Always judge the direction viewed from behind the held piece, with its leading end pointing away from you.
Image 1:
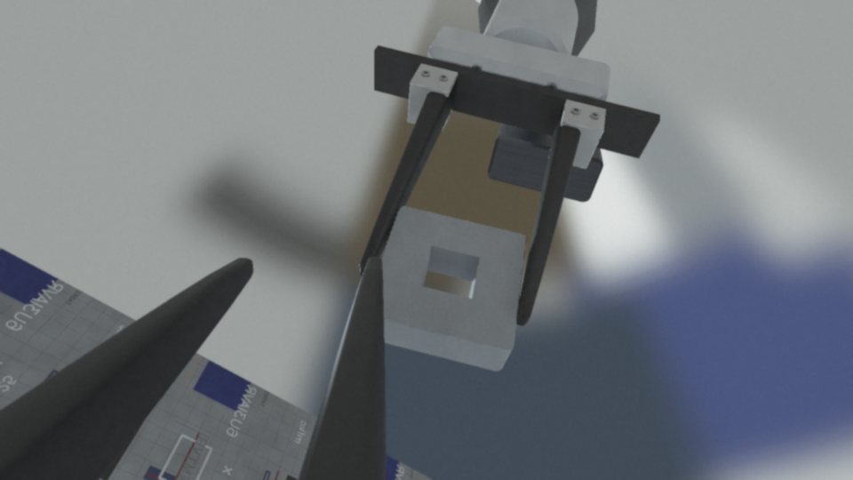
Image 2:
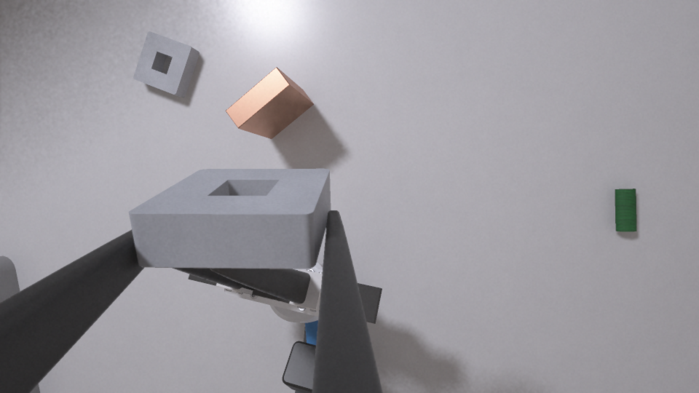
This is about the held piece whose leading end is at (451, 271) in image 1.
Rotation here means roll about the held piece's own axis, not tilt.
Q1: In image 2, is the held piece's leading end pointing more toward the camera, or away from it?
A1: Away

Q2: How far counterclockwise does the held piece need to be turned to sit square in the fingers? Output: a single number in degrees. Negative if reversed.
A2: 4
